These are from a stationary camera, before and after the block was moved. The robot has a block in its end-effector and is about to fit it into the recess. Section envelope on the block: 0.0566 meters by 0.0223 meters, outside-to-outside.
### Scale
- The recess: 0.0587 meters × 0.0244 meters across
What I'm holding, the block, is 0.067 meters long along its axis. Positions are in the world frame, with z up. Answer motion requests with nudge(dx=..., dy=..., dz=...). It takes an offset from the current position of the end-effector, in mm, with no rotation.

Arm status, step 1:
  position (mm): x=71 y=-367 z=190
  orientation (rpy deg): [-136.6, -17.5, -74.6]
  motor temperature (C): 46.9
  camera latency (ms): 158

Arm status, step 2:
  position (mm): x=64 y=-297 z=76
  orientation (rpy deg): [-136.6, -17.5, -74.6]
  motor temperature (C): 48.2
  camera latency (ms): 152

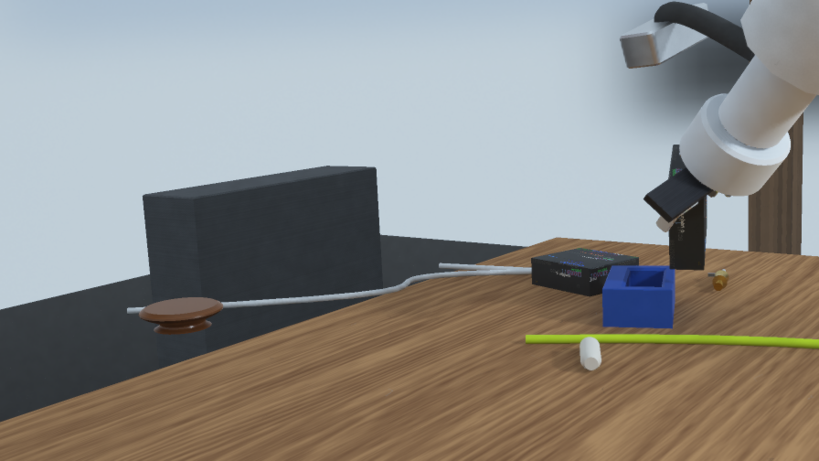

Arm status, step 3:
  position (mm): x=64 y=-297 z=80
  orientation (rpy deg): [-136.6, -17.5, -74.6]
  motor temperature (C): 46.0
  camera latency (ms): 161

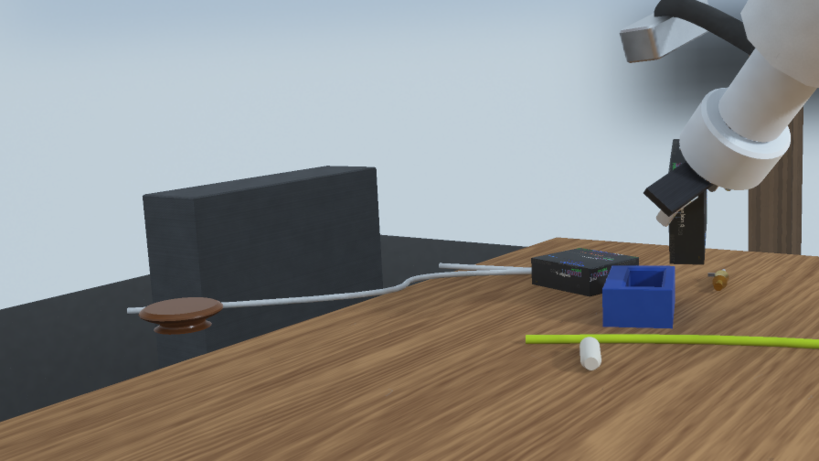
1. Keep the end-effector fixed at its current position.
nudge(dx=0, dy=0, dz=0)
